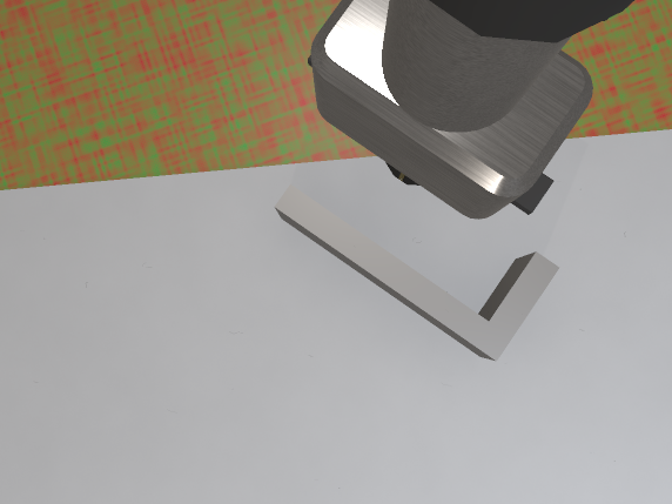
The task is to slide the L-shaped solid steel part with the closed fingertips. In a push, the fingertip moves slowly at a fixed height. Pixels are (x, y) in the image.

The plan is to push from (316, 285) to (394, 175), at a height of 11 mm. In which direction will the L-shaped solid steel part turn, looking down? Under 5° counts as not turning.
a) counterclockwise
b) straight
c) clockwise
c
